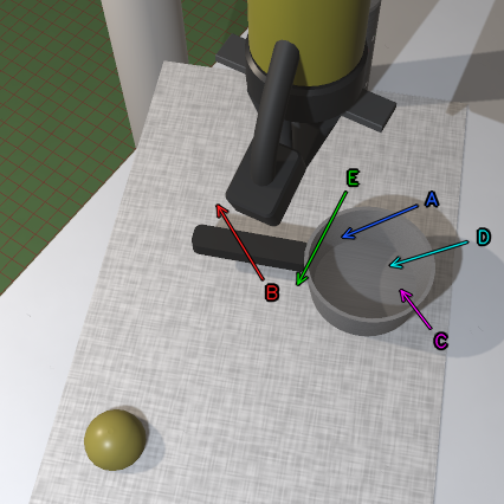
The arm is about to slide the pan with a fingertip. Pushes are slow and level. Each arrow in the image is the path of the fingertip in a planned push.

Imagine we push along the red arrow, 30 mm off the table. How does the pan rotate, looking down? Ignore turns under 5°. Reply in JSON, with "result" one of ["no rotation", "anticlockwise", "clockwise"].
{"result": "clockwise"}
